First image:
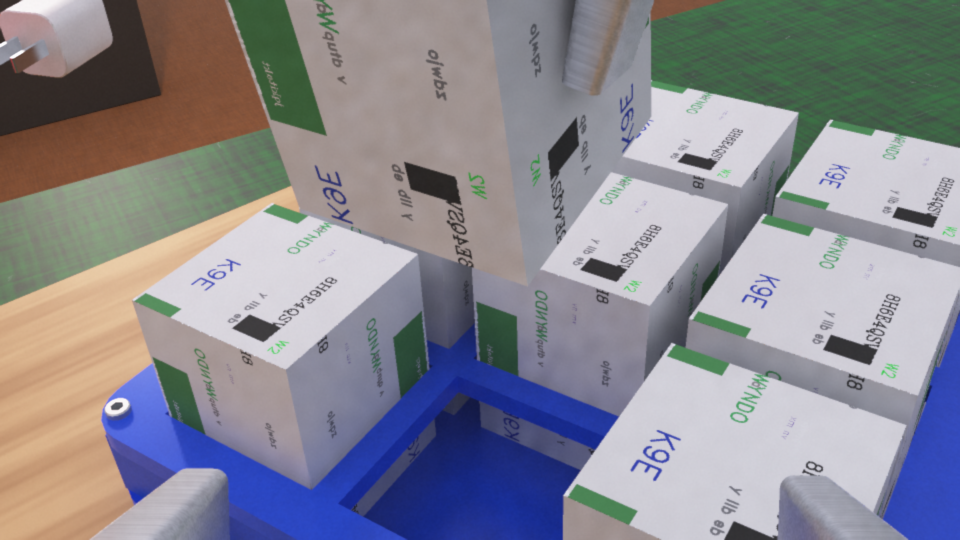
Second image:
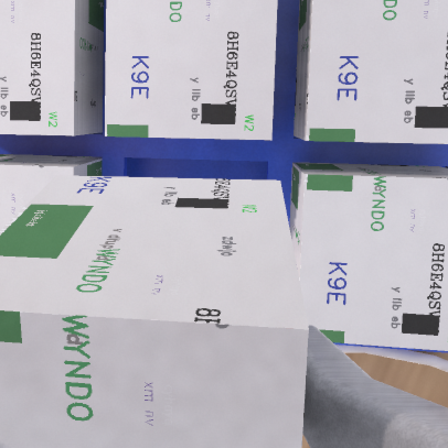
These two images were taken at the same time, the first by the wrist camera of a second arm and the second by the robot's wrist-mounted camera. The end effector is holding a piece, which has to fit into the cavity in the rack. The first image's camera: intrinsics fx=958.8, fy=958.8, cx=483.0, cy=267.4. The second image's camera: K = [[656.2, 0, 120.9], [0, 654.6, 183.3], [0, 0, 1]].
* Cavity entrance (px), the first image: (486, 474)
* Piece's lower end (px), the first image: (478, 162)
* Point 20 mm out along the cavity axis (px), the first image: (481, 396)
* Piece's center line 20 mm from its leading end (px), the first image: (457, 44)
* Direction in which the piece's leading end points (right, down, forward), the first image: [0.13, 0.70, 0.70]
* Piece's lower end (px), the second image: (165, 280)
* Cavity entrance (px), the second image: (192, 230)
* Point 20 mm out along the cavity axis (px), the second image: (186, 244)
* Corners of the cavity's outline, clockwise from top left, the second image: (124, 157), (268, 161), (262, 304), (121, 294)
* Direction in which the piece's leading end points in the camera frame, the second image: [0.18, -0.28, 0.94]
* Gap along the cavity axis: 65.3 mm
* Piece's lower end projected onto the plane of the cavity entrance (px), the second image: (193, 221)
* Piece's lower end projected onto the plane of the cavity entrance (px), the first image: (493, 465)
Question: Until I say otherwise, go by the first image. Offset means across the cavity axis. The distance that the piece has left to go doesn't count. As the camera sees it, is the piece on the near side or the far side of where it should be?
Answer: the far side
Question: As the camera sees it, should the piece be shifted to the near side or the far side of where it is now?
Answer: the near side
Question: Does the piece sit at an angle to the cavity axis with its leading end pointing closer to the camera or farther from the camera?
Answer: Farther
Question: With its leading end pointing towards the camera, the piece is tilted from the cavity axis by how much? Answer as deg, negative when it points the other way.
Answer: -9
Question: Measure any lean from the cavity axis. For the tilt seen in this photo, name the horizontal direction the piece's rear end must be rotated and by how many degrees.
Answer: Right, 6°
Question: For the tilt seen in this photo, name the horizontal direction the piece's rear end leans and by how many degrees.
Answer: Left, 6°
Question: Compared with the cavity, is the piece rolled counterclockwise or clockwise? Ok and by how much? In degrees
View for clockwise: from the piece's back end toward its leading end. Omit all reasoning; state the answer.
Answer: Counterclockwise, 1°
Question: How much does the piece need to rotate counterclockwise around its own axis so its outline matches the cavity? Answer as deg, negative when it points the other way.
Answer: -1
